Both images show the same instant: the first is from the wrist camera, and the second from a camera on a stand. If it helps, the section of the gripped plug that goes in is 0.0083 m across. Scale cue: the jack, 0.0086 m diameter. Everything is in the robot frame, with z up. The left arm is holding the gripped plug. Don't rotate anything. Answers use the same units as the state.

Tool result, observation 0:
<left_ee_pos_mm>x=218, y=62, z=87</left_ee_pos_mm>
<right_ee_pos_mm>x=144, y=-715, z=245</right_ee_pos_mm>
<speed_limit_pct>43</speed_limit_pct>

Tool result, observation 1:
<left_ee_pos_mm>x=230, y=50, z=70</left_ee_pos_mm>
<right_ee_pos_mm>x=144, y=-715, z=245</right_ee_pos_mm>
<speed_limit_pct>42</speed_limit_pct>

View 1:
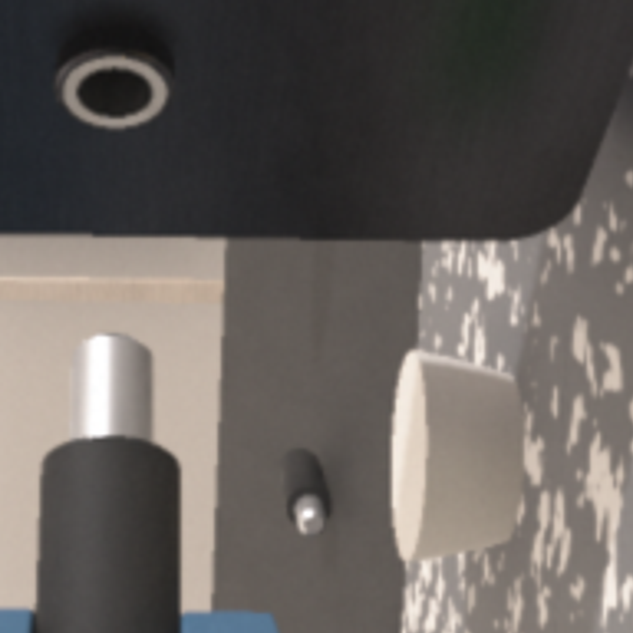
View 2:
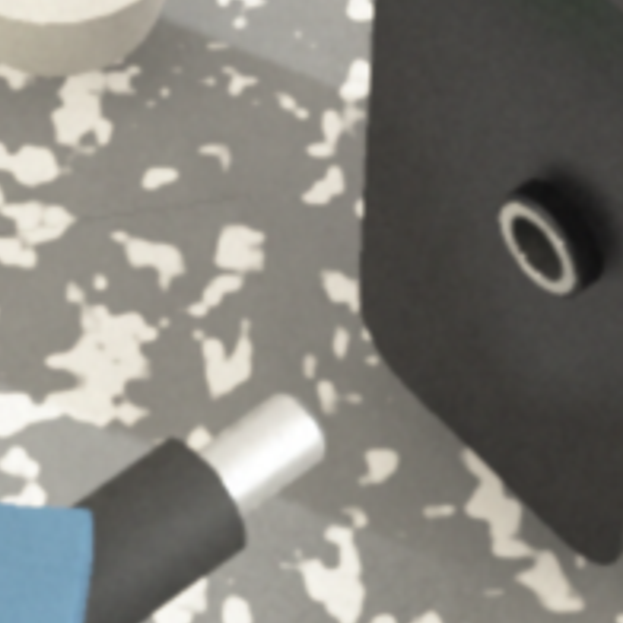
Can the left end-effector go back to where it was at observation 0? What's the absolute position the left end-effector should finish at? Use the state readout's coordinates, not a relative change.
x=218, y=62, z=87
